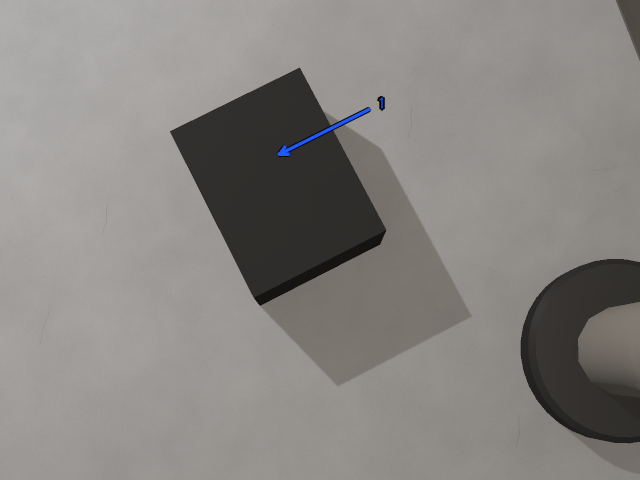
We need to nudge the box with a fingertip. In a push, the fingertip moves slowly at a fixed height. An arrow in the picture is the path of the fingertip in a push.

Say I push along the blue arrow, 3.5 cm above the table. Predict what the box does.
It slides, and turns counterclockwise by about 10° (seen from above).
